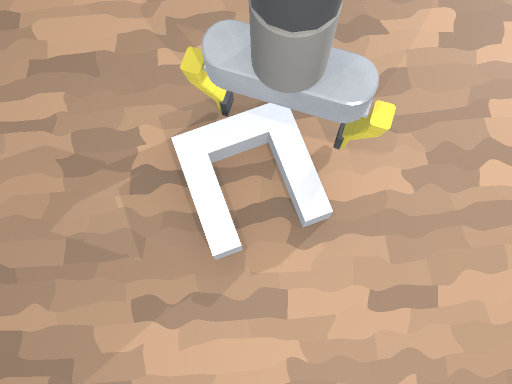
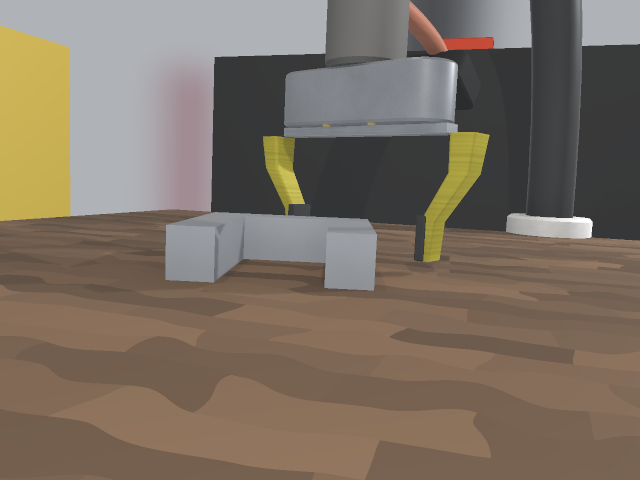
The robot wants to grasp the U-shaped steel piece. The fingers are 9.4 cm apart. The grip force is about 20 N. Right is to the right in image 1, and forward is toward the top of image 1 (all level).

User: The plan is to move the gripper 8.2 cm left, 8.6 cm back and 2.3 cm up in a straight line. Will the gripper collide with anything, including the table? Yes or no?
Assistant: Yes
